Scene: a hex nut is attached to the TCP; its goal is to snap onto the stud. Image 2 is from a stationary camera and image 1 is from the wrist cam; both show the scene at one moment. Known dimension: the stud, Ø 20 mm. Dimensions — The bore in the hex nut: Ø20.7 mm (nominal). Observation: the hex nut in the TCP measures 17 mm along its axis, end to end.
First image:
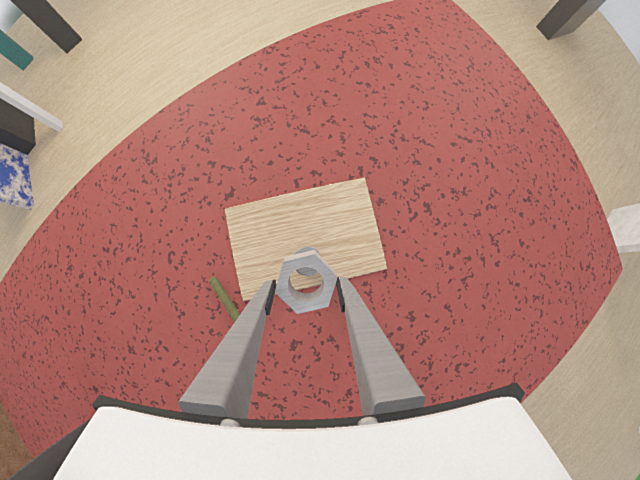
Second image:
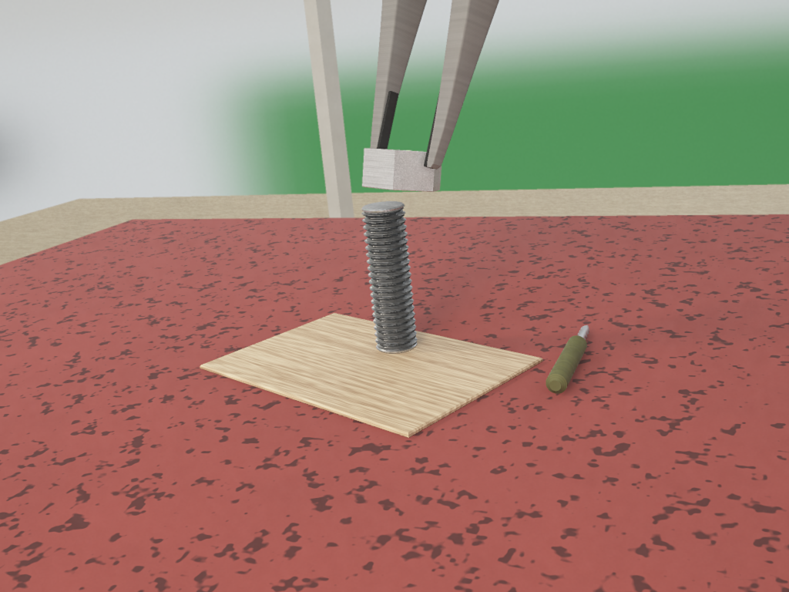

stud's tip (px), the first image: (307, 260)
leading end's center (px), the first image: (306, 277)
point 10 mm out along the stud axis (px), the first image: (306, 260)
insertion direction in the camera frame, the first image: [-0.02, 0.09, 1.00]
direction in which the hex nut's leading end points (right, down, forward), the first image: [-0.03, -0.11, 0.99]
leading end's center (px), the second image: (401, 188)
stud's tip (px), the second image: (382, 205)
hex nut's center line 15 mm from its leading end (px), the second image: (403, 155)
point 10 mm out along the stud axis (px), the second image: (380, 183)
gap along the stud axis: 6 mm
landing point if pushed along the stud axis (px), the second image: (402, 201)
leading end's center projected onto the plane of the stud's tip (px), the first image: (306, 277)

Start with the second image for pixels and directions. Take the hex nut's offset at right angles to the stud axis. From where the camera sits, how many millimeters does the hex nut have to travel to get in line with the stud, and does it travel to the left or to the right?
9 mm, to the left

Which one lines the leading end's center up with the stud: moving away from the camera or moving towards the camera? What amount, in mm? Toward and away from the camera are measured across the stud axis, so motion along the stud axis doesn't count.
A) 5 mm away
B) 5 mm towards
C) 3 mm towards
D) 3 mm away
B

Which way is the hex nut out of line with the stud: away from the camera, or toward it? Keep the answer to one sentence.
It is out of line away from the camera.

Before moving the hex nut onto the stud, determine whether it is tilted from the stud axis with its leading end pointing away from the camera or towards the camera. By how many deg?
towards, 7°

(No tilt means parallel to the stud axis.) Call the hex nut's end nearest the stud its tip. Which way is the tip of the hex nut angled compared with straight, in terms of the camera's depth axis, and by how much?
Toward the camera, 7°
